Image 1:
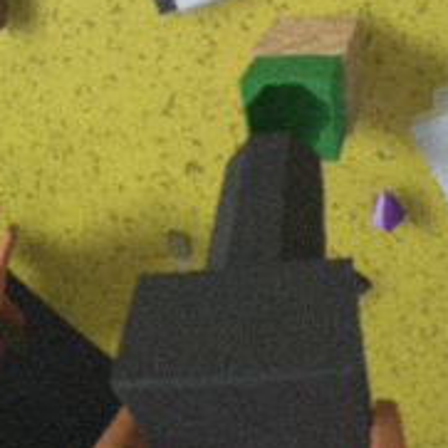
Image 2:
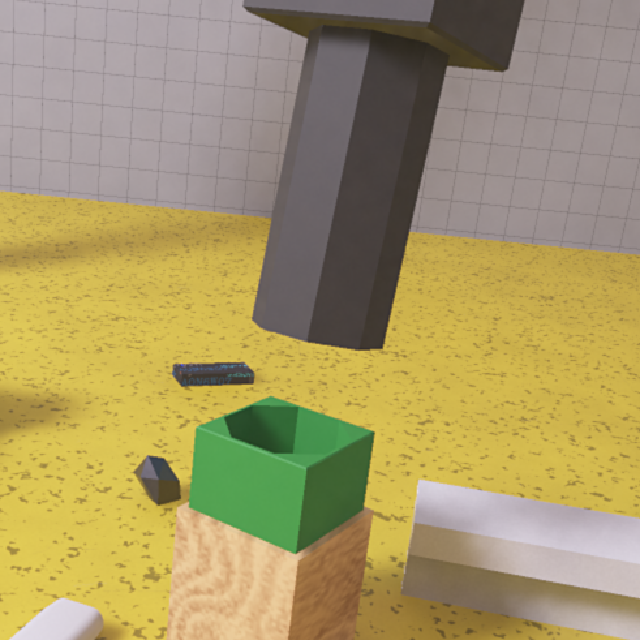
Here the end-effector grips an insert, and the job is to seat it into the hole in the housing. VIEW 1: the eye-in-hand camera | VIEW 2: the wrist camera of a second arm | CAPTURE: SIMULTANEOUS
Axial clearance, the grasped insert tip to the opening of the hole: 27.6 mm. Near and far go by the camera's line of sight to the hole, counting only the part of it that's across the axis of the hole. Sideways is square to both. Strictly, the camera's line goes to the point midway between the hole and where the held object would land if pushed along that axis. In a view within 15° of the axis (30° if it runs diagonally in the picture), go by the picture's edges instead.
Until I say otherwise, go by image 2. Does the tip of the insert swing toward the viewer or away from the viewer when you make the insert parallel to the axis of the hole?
Away

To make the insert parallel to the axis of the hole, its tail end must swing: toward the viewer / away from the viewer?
Toward

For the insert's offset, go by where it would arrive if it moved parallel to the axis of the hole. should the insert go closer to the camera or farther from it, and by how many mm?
farther from the camera, 1.6 mm

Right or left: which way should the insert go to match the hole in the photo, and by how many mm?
Left, 4.6 mm

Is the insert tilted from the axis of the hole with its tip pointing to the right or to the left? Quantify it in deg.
Left, 5 degrees
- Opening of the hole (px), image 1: (288, 123)
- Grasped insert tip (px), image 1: (275, 174)
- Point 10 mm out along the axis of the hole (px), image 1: (282, 136)
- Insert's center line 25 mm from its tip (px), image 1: (271, 219)
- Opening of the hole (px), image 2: (287, 428)
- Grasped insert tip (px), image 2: (316, 334)
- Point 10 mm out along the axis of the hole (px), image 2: (291, 393)
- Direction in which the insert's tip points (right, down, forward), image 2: [-0.19, 0.96, 0.19]
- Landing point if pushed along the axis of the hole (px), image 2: (303, 432)
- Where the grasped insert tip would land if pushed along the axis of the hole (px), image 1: (292, 134)
